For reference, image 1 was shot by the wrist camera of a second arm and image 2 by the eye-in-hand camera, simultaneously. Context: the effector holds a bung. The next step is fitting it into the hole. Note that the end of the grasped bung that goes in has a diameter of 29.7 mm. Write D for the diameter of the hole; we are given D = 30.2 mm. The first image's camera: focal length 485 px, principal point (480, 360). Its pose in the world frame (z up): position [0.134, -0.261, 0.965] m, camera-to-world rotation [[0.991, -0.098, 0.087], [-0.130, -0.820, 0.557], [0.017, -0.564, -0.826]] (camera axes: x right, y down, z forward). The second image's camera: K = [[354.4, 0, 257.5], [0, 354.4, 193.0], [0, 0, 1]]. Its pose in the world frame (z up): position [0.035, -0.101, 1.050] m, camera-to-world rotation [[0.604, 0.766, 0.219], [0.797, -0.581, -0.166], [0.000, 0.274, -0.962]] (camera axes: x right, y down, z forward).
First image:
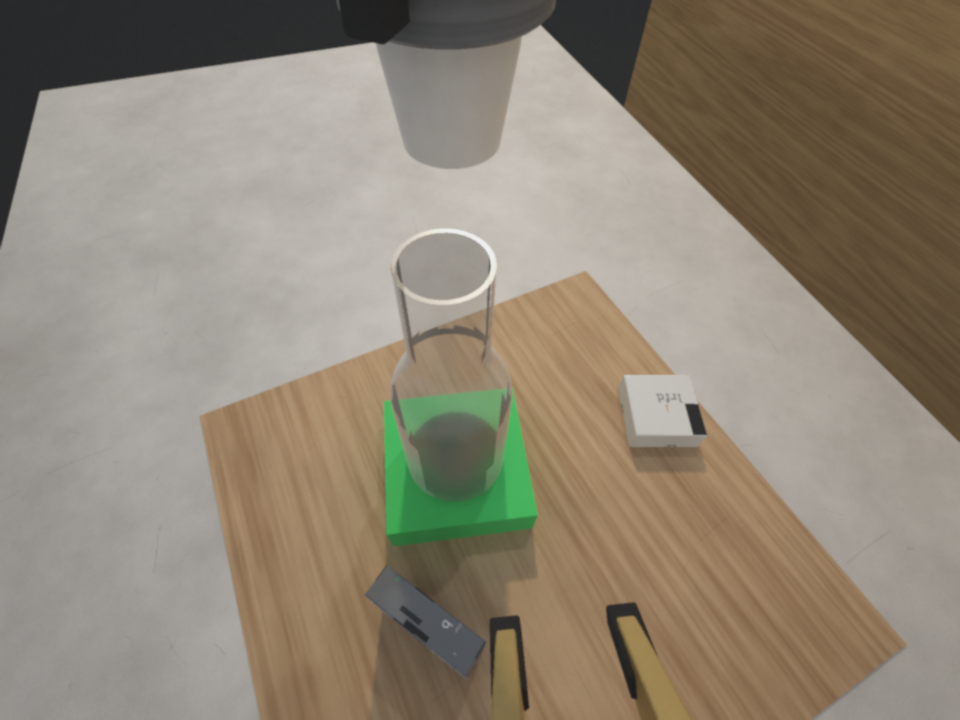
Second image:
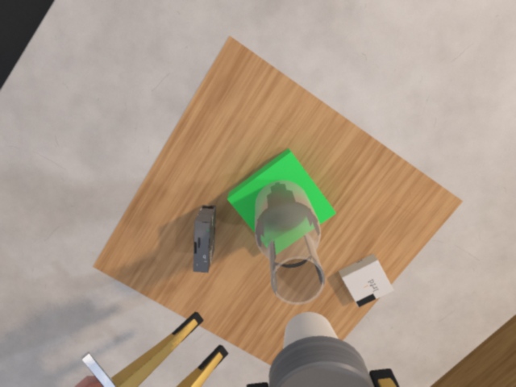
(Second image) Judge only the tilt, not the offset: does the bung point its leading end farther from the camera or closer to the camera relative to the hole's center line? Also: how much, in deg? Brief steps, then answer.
Leading end at (308, 332)
30 mm back along its center line: (317, 378)
If it were straight, that would be at (317, 378)
The difference has a component of 0.0 px closer to the camera
At about 1.94 px/mm, that's 0.0 / 1.94 = 0.0 mm
Its tail end leans asin(0.0 / 30) = 0° that way
Final answer: 0°
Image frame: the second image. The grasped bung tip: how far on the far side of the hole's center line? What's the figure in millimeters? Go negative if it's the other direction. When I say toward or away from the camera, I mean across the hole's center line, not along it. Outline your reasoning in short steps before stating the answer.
The second image: leading end at (308, 332), hole at (297, 281)
The first image: leading end at (452, 139), hole at (443, 264)
Let g be the gap along the axis, d the offset away from the second image's camera, and s the offset to the right in the second image
s ≈ -0.3 mm
In the second image it looks 25.5 mm out along the axis: 0.51 g + 0.86 d = 25.5
In the first image it looks 29.4 mm out along the axis: 0.71 g - 0.27 d + 0.65 s = 29.4
Solving: g = 43.2 mm, d = 4.0 mm
Final answer: 4.0
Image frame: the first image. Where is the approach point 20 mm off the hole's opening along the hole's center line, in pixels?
(440, 213)
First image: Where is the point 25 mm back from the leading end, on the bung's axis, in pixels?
(448, 22)
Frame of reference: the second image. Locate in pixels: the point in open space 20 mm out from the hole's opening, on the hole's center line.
(301, 299)
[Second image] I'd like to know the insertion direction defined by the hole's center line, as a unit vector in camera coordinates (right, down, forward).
[0.00, -0.27, 0.96]
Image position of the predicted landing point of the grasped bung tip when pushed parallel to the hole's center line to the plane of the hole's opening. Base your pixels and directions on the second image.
(298, 287)
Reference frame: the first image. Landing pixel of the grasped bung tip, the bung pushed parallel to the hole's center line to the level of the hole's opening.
(456, 268)
